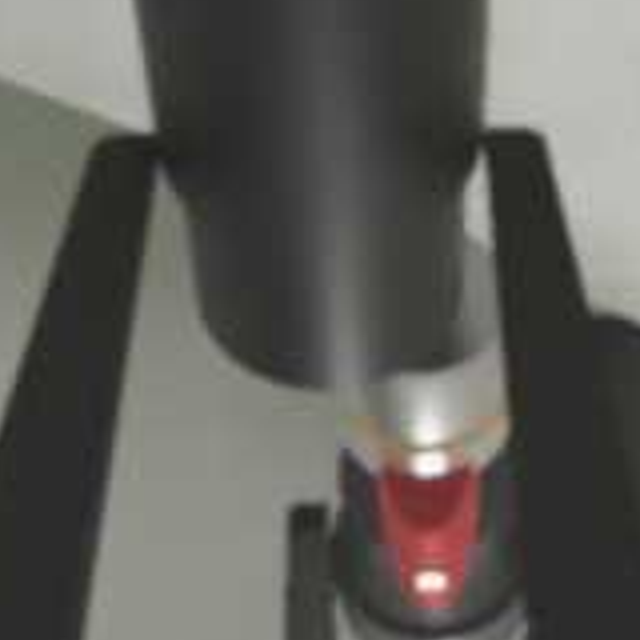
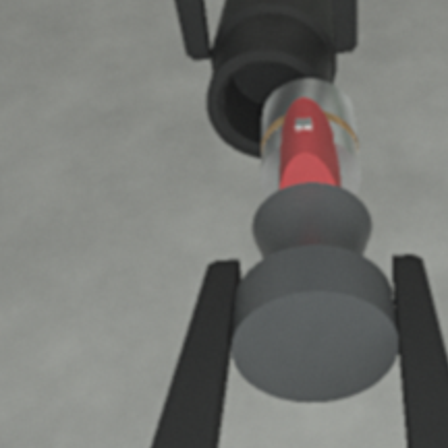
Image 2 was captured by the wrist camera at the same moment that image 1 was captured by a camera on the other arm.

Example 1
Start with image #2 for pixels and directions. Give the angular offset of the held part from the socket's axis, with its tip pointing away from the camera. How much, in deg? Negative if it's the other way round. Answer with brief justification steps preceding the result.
If it were straight, the held part would be seen about 29° from end-on
It's seen about 33° from end-on
Its rear end leans 33 - 29 = 4° away from the camera, so its tip points towards the camera
Answer: -4

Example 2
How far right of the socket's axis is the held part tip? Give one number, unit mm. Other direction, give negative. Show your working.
Tip at (309, 116), socket at (268, 107)
Gap along the axis ≈ 3.6 mm
Pushed straight in, it lands at (309, 108)
Its miss has a component of 40.9 px right
Scale that way ≈ 4.68 px/mm
Offset = 40.9 / 4.68 = 8.7 mm
Answer: +8.7

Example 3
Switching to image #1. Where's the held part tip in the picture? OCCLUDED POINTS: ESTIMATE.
(418, 295)

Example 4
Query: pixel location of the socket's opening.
(330, 280)

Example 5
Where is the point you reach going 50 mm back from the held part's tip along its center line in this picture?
(431, 521)

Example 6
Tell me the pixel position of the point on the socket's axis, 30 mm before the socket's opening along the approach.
(340, 450)

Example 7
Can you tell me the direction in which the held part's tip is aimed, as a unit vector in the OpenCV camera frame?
[-0.04, -0.66, -0.75]

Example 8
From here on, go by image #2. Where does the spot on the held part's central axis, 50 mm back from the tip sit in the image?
(313, 279)

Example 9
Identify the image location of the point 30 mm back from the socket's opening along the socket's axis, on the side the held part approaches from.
(258, 183)

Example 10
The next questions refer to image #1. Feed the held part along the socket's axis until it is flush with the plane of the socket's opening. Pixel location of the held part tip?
(418, 272)
